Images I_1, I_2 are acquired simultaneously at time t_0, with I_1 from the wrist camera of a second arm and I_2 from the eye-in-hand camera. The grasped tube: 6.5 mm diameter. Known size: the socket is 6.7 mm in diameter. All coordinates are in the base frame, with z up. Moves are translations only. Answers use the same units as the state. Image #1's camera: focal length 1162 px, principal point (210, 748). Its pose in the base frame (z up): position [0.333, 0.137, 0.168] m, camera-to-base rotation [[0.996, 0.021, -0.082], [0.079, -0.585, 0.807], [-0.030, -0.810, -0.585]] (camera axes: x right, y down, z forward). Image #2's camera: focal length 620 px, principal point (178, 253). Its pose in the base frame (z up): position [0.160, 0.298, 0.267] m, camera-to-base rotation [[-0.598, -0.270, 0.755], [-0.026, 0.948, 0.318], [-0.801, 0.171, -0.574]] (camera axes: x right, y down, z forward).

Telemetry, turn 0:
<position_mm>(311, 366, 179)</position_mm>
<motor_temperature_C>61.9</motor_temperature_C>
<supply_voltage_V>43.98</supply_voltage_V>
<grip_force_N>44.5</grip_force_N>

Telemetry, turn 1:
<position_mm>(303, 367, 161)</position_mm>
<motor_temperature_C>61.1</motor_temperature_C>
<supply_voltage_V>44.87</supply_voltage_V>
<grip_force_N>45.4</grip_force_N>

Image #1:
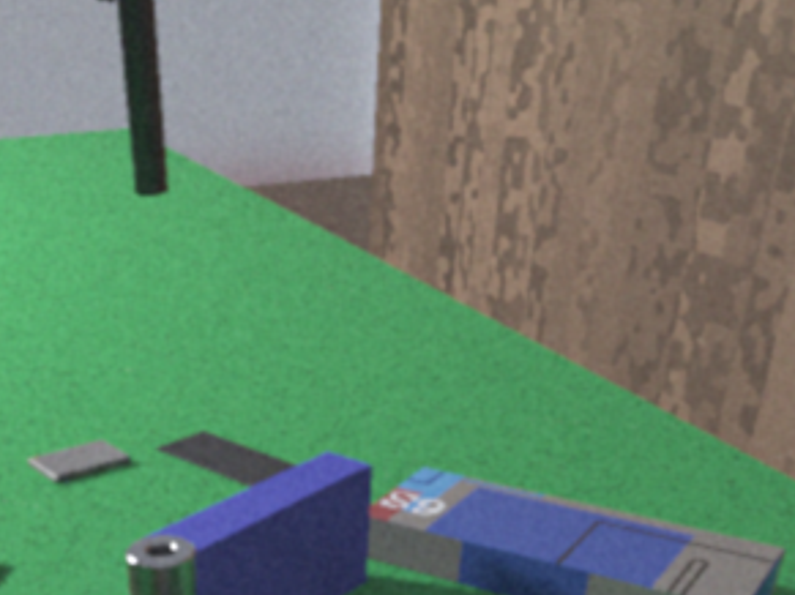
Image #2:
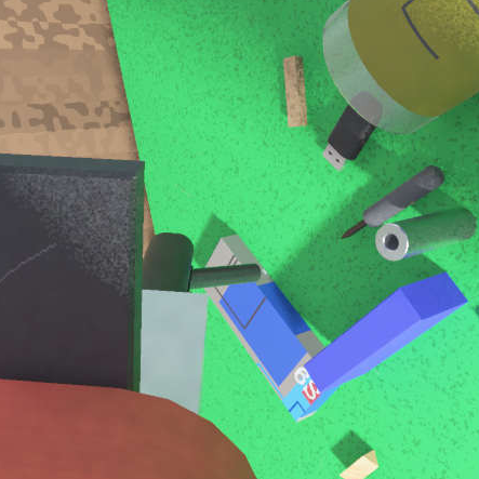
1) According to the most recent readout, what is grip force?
45.4 N

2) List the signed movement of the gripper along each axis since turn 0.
(-8, 1, -18)

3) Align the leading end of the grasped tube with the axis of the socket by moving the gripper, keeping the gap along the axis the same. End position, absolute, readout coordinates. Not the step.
(300, 368, 161)

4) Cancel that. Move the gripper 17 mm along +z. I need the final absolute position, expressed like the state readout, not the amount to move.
(303, 367, 178)
